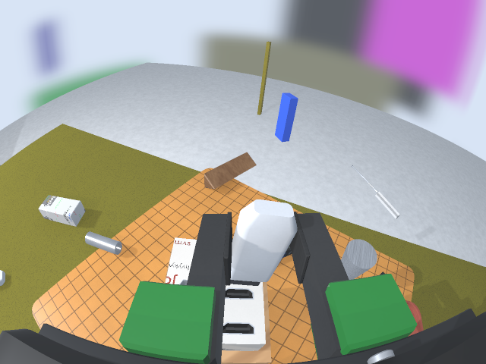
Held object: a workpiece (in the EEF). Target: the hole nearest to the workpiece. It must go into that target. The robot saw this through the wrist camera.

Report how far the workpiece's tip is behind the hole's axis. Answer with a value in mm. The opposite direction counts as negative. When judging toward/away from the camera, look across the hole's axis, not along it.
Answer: 3

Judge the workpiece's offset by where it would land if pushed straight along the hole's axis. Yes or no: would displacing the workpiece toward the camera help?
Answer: Yes

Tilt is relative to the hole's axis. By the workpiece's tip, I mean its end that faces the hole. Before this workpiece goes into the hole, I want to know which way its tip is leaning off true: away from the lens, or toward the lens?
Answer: Toward the lens

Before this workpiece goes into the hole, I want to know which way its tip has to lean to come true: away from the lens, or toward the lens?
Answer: Away from the lens

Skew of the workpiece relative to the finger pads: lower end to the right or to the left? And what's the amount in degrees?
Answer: 11.3° left

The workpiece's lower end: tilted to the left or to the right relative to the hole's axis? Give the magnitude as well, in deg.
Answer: 5.5° left

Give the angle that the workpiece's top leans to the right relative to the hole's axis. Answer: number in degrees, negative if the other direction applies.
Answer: 5.5
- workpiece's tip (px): (243, 281)
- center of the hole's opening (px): (238, 293)
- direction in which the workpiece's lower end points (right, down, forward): [-0.20, 0.78, 0.59]
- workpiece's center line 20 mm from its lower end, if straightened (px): (248, 261)
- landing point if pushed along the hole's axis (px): (241, 289)
